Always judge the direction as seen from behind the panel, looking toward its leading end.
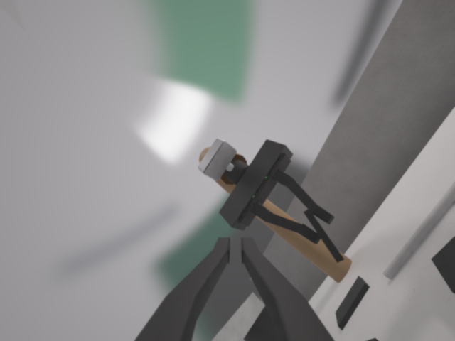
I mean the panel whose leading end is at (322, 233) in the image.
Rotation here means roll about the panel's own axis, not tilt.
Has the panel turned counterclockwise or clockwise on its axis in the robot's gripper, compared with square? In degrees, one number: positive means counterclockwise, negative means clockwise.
26
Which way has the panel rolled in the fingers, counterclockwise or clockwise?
counterclockwise
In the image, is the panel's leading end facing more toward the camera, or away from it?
toward
